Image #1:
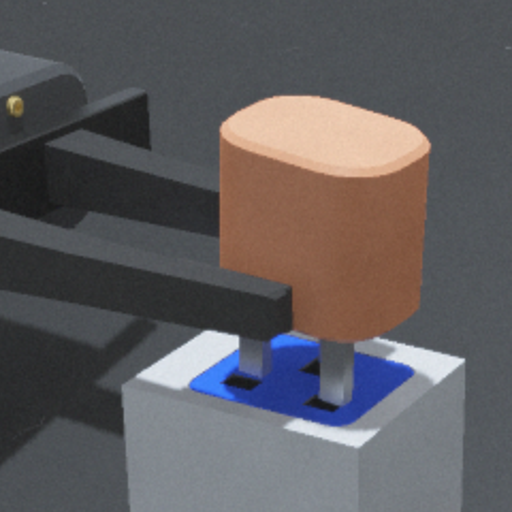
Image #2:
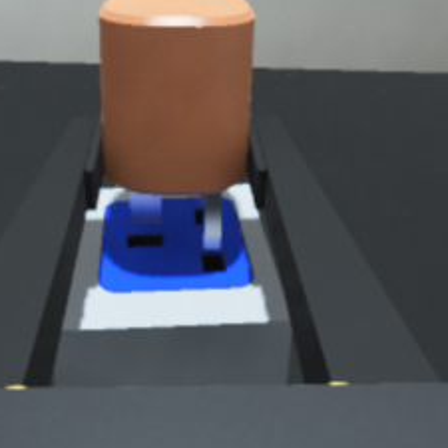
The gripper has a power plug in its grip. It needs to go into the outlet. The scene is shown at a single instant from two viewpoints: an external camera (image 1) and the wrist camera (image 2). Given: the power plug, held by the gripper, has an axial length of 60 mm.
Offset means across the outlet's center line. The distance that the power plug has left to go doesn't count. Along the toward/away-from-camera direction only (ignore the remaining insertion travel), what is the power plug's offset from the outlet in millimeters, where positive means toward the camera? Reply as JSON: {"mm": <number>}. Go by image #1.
{"mm": 2.5}

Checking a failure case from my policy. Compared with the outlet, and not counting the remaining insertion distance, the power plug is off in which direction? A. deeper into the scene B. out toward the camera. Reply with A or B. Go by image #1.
B

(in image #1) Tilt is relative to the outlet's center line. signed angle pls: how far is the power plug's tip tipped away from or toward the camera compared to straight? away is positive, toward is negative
+3°

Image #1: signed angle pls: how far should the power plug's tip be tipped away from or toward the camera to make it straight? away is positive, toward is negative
-3°

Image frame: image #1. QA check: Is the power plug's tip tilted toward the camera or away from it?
The tip is tilted 3° away from the camera.

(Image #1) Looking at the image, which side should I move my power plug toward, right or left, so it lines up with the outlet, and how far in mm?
Left, 3.4 mm

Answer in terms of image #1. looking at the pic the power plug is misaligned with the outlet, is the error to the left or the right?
to the right

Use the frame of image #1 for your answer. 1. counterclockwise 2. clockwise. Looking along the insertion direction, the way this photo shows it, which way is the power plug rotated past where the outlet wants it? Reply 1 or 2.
2

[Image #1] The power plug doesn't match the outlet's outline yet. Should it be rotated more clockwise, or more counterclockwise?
It should be rotated more counterclockwise.

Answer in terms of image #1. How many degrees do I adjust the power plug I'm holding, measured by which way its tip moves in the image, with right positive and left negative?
2°
